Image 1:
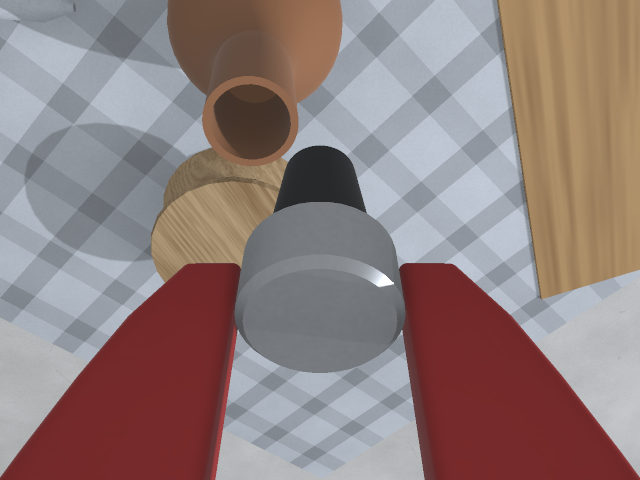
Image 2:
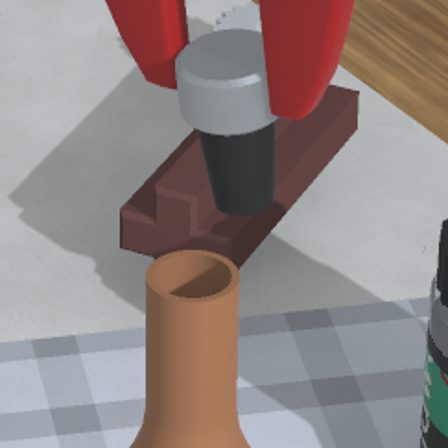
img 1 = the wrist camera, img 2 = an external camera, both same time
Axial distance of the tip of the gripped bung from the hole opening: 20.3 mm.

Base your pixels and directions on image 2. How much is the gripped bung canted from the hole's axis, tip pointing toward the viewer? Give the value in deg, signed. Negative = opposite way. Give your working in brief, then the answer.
If it were straight, the gripped bung would be seen about 58° from end-on
It's seen about 57° from end-on
Its rear end leans 58 - 57 = 1° toward the viewer, so its tip points away from the viewer
Answer: -1
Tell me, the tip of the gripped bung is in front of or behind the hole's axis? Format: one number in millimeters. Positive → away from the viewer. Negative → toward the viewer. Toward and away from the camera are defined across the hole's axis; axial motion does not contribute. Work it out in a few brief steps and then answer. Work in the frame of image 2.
Image 2: tip at (244, 198), hole at (192, 275)
Image 1: tip at (319, 176), hole at (250, 123)
Let g be the gap along the axis, d the offset away from image 2's camera, and s the offset to the right in image 2
s ≈ 9.0 mm
In image 2 it looks 13.5 mm out along the axis: 0.83 g + 0.56 d - 0.01 s = 13.5
In image 1 it looks 6.9 mm out along the axis: 0.39 g - 0.71 d - 0.59 s = 6.9
Solving: g = 20.4 mm, d = -6.0 mm
Answer: -6.0
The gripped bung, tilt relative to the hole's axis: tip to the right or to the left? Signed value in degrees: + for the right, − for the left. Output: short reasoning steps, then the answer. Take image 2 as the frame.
Tip at (244, 198)
20 mm back along its center line: (233, 101)
If it were straight, that would be at (246, 99)
The difference has a component of 12.7 px to the left
At about 5.83 px/mm, that's 12.7 / 5.83 = 2.2 mm
Its rear end leans asin(2.2 / 20) = 6° that way, so its tip points to the right
Answer: 6
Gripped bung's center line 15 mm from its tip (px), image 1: (319, 240)
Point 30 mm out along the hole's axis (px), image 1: (245, 213)
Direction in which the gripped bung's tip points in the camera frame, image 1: [0.00, -0.64, 0.77]
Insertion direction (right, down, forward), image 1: [-0.08, -0.57, 0.81]
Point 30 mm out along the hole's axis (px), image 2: (194, 133)
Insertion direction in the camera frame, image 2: [0.02, 0.80, 0.60]
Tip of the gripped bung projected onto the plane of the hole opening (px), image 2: (241, 294)
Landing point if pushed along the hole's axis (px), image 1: (310, 122)
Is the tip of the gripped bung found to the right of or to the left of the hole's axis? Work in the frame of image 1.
Right
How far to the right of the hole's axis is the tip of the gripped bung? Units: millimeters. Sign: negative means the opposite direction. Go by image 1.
10.7
